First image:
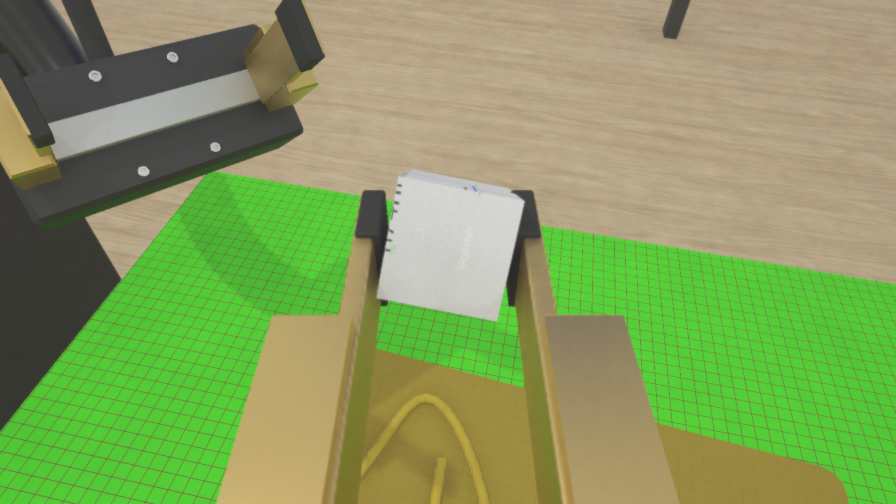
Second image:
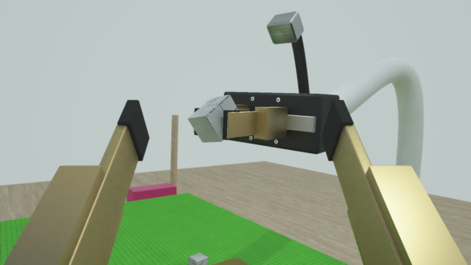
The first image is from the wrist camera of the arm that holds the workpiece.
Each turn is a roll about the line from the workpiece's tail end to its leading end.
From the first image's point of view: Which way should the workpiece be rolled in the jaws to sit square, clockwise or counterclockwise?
Counterclockwise

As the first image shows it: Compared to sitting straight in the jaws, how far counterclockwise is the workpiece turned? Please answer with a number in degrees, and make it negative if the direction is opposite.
-11

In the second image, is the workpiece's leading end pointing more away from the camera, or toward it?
Toward
